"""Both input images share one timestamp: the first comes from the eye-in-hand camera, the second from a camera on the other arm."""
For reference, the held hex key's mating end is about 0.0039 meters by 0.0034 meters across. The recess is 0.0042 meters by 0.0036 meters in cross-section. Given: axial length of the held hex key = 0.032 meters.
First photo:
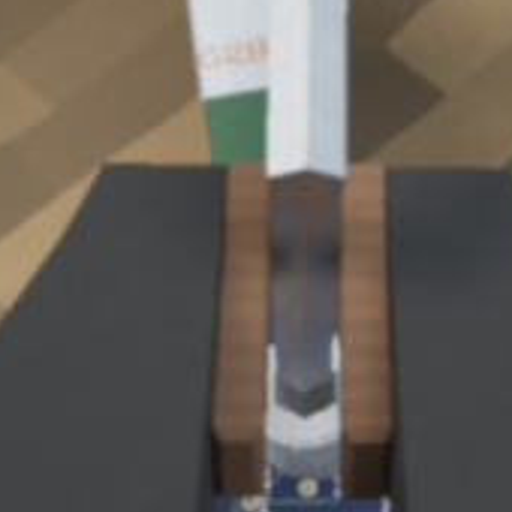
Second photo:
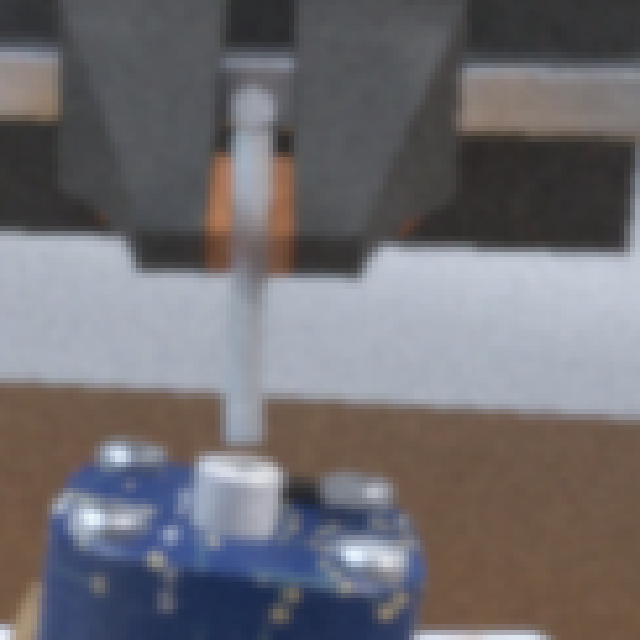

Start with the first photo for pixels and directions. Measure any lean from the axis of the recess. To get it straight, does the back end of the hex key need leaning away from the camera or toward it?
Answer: Away from the camera
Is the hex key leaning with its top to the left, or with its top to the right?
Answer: Top to the right
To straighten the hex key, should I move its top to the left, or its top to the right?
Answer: Top to the left
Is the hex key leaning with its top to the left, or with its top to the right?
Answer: Top to the right
